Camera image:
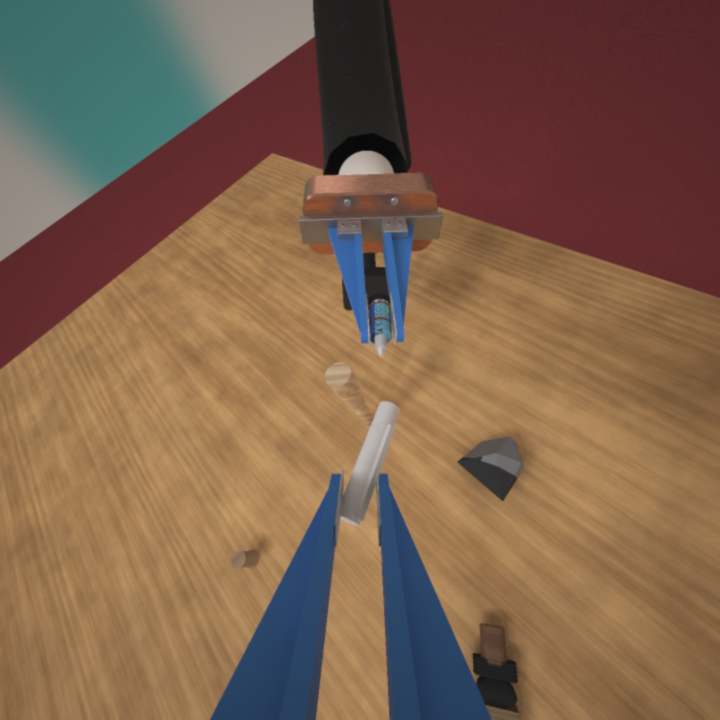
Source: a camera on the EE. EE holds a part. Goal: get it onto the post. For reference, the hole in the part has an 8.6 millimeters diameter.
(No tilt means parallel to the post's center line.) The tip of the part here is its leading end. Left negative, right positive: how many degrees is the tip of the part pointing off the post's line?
21°

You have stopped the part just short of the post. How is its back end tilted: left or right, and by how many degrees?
Left, 21°

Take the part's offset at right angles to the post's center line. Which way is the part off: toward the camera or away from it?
Away from the camera, 2.6 mm.

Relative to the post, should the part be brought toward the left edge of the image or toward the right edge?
It should be brought toward the left edge.
